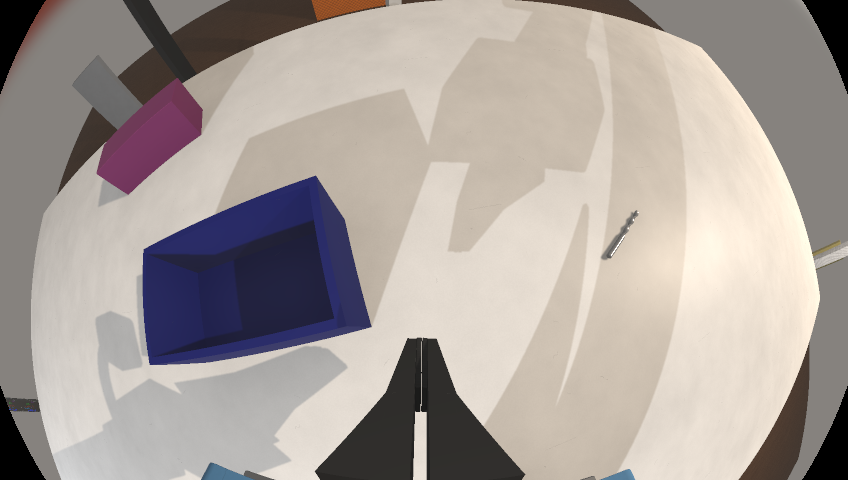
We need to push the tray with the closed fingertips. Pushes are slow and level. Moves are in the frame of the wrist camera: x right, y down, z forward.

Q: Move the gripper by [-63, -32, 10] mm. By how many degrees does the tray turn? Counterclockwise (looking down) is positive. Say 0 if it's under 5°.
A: 12

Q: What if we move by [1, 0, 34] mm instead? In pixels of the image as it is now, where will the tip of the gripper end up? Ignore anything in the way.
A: [424, 326]

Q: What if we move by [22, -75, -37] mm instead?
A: [497, 143]

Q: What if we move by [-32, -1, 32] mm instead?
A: [362, 325]
